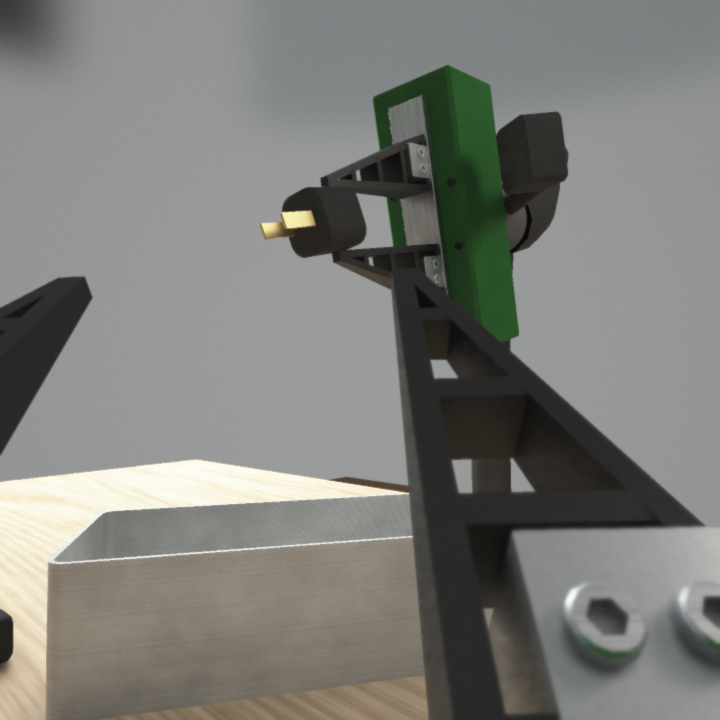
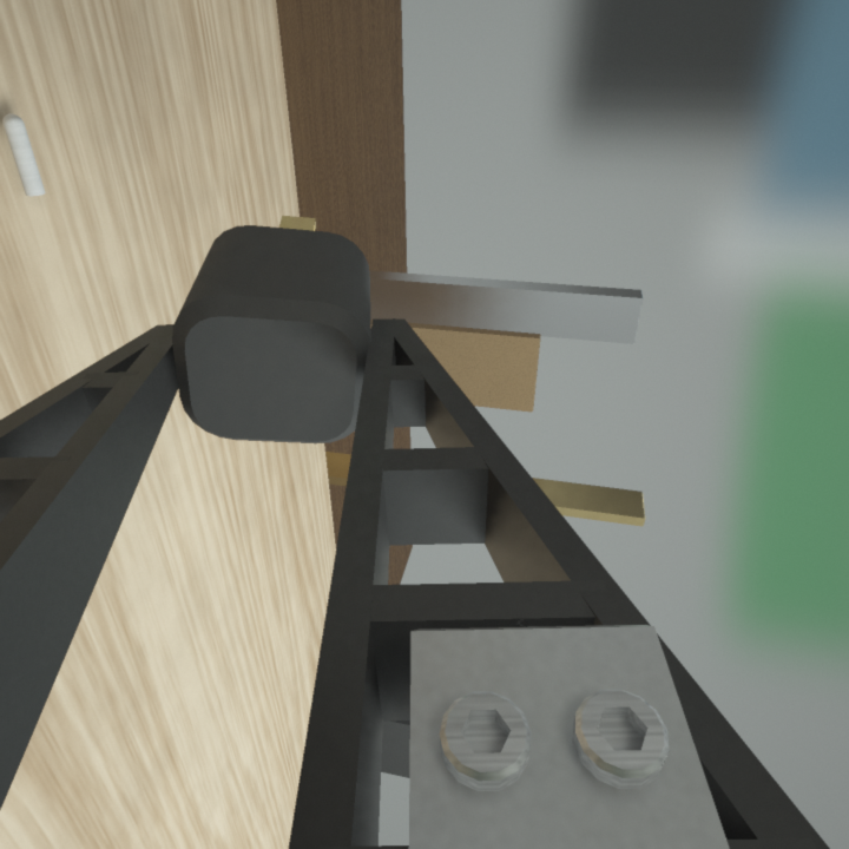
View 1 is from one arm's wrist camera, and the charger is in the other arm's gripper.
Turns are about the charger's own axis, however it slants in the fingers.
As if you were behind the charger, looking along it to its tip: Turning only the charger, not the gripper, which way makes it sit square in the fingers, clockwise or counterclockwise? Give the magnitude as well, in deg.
counterclockwise, 8.3°
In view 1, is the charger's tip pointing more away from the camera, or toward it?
toward
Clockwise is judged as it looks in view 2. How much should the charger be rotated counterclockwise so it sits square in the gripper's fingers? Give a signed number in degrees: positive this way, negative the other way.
8.3
